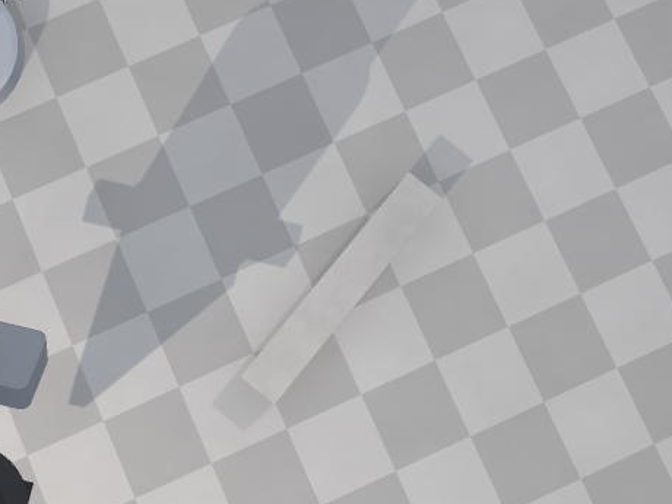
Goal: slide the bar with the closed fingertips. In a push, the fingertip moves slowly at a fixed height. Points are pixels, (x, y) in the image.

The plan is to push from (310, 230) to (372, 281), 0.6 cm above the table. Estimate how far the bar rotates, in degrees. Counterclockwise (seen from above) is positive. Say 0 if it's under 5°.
-26

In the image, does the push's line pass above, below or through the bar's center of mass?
Above it

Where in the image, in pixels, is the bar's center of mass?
(342, 287)
